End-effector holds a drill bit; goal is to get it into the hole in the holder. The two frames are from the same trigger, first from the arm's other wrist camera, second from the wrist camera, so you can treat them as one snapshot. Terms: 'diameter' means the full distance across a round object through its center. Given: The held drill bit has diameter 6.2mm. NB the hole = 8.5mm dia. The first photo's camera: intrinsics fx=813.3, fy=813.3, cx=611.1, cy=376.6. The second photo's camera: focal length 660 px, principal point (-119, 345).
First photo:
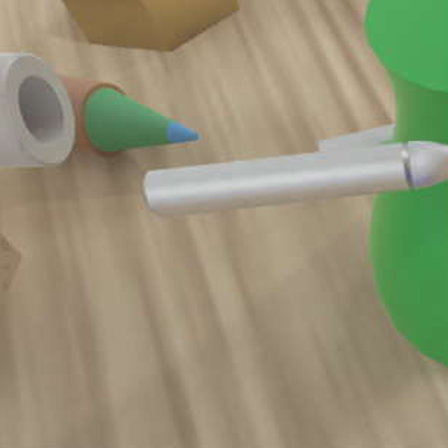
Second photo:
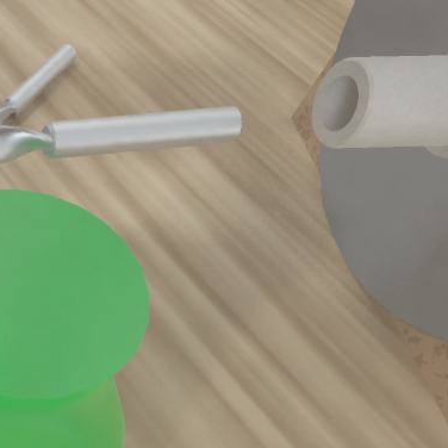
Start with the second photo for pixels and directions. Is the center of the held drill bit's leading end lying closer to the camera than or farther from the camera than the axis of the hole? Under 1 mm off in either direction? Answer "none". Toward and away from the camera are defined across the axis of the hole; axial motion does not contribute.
Farther
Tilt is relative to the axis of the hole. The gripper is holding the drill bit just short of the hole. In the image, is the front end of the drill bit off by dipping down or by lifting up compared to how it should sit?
up
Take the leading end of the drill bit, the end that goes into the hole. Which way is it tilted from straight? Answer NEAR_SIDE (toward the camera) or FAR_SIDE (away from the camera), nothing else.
FAR_SIDE
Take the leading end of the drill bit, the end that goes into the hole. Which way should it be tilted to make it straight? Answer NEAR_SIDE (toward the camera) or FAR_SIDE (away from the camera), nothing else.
NEAR_SIDE
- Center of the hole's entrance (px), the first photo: (42, 110)
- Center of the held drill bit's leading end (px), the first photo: (152, 195)
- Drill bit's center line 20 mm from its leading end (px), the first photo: (303, 177)
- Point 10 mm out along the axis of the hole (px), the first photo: (121, 108)
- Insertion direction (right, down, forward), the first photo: [-1.00, 0.03, -0.01]
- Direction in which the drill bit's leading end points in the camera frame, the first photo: [-0.99, 0.13, -0.06]
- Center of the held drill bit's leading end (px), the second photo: (233, 124)
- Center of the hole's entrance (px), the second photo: (338, 103)
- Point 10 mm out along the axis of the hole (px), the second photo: (277, 105)
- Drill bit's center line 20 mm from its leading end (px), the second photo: (126, 133)
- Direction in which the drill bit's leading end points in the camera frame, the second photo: [0.99, -0.11, 0.09]
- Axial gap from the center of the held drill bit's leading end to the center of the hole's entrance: 10.9 mm
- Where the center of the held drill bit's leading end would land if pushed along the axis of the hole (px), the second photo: (294, 123)
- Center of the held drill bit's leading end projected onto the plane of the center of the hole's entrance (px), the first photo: (69, 197)
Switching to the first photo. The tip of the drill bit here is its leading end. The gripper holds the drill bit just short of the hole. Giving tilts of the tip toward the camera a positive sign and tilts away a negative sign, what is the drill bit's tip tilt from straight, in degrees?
+4°
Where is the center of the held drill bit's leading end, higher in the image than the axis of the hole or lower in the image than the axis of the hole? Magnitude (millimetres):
11.0 mm lower
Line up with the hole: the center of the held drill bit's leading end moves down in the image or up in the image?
Up
